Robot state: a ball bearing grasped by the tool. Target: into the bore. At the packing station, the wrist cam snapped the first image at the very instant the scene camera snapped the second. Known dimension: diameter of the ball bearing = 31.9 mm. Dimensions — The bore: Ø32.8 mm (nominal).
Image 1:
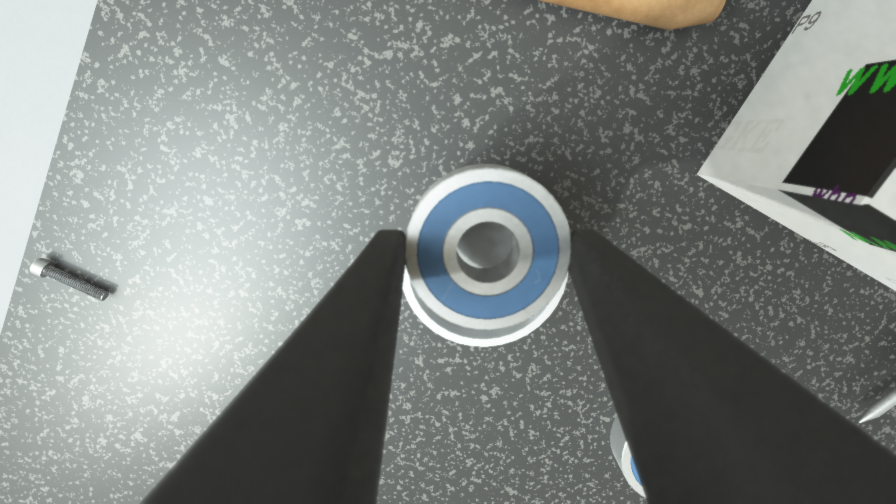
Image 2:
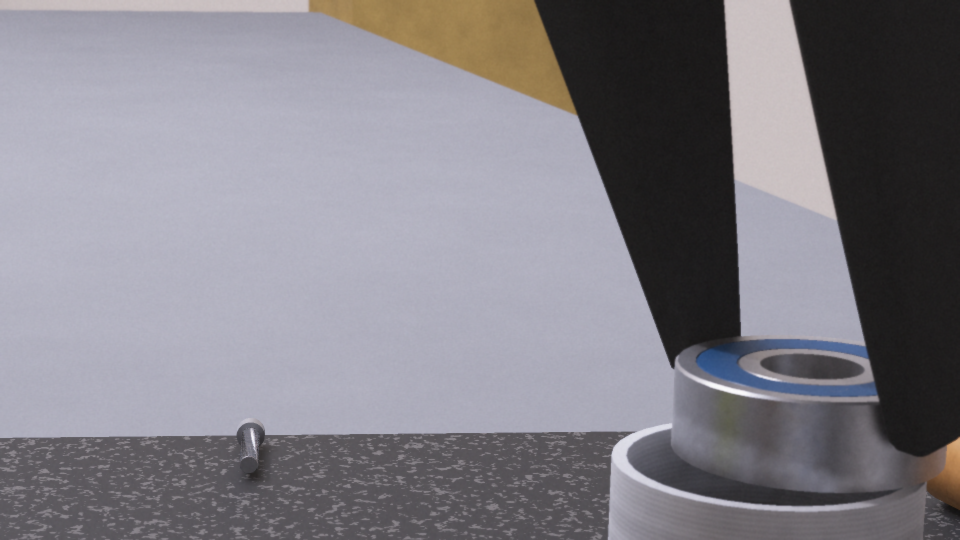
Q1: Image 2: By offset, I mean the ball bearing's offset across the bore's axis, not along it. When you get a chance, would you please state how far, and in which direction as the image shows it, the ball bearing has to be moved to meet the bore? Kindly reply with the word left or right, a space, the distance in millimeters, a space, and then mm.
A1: left 4.4 mm
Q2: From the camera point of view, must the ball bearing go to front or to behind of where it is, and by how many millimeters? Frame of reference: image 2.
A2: To front, 4.5 mm
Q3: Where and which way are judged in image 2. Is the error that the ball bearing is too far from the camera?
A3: Yes
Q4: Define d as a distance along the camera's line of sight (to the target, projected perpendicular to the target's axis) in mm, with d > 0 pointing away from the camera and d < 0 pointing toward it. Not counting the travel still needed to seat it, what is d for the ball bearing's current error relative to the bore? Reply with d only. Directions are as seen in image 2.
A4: 4.5
